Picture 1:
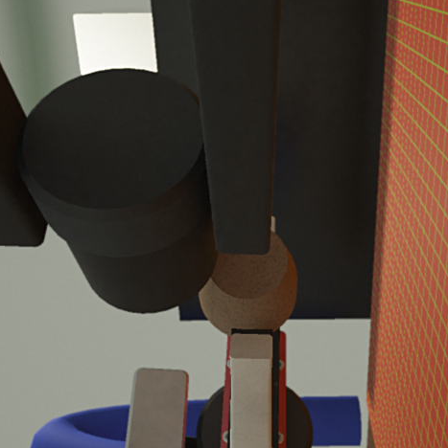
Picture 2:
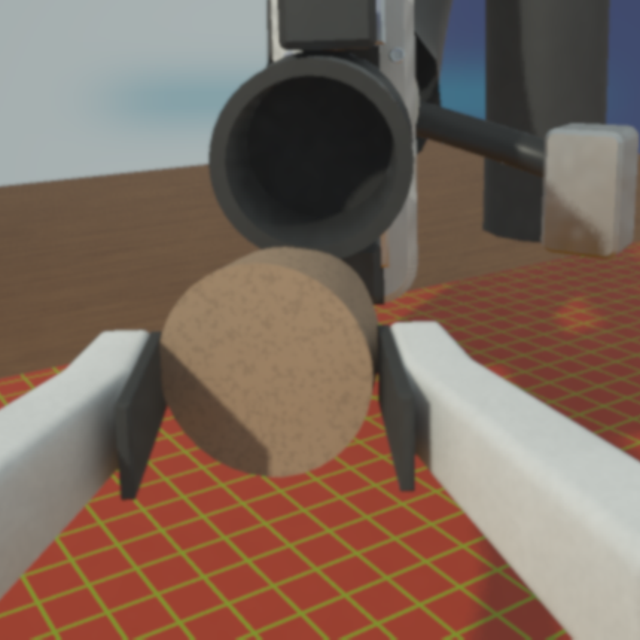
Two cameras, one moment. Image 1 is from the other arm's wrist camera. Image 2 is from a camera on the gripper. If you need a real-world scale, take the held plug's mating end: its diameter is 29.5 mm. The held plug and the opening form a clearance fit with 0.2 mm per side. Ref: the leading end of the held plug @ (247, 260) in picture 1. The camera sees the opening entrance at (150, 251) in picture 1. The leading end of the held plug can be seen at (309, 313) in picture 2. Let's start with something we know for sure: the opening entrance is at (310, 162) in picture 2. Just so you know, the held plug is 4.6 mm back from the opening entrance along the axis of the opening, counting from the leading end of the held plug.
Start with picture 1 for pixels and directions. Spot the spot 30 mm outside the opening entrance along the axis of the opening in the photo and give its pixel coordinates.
(164, 297)
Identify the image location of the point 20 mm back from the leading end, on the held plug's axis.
(247, 281)
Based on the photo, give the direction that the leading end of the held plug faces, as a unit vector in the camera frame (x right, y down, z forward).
[0.03, -0.34, -0.94]
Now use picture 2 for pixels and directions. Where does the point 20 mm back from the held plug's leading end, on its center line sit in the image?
(281, 348)
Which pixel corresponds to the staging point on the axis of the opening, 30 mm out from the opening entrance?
(297, 187)
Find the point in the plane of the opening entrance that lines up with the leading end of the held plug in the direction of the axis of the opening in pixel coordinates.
(310, 305)
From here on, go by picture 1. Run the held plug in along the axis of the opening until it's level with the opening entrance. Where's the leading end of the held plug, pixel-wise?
(247, 252)
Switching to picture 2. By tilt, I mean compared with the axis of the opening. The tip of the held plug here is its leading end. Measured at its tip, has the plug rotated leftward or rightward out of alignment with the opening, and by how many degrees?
Rightward, 9°
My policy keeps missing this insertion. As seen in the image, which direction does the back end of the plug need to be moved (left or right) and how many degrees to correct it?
Right, 9 degrees
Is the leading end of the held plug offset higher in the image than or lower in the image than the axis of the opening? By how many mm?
25.7 mm lower
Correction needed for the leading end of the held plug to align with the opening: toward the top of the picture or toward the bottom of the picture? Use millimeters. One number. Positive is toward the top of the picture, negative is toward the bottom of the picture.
+25.7
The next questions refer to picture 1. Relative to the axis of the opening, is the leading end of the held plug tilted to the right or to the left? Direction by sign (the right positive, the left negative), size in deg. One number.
-1
